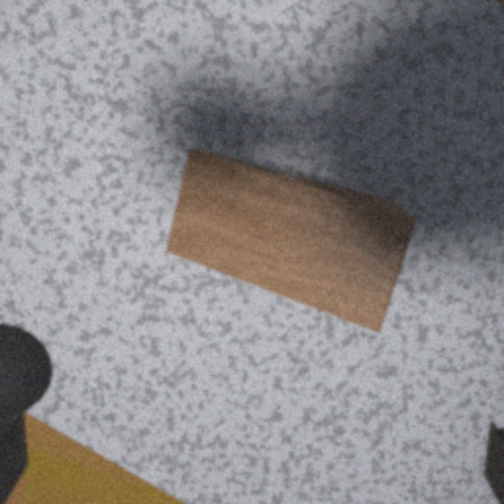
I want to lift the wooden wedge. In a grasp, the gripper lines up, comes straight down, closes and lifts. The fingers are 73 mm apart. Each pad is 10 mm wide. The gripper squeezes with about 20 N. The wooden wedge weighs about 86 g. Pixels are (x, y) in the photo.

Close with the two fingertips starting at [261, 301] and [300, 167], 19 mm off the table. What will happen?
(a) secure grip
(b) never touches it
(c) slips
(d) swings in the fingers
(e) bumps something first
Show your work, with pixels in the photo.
Way in: clear.
The fingers overlap it by 5 mm from their tips.
Width at the pads: 57 mm
Once gripped, the pads press on it head-on.
Weight: about 86 g
Center of mass: [311, 240], 16 mm horizontally from the middle of where it's gripped
The pads can hold that.
Answer: a
